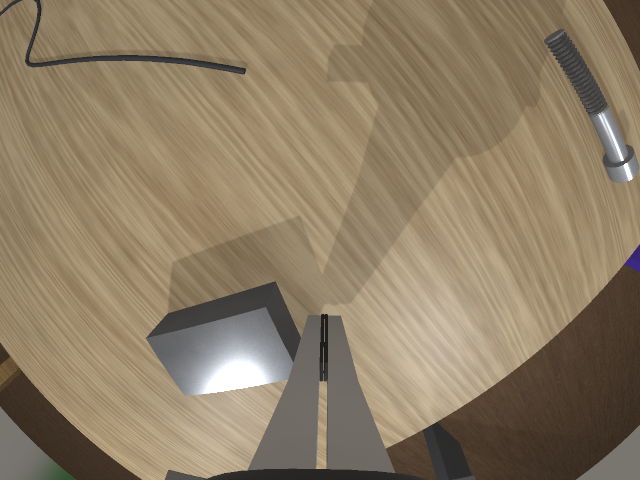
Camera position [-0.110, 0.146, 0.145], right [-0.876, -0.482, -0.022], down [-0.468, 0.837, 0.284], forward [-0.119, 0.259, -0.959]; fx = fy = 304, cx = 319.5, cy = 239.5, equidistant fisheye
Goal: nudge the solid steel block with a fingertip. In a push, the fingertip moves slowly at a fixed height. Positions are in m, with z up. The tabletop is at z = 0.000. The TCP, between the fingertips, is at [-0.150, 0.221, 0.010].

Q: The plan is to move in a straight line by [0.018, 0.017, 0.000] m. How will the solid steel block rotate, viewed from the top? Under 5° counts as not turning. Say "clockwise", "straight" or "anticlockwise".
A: straight

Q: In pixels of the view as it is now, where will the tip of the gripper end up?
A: [279, 332]

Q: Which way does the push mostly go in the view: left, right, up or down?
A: left

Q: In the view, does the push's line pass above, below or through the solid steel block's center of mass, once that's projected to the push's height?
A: Through it
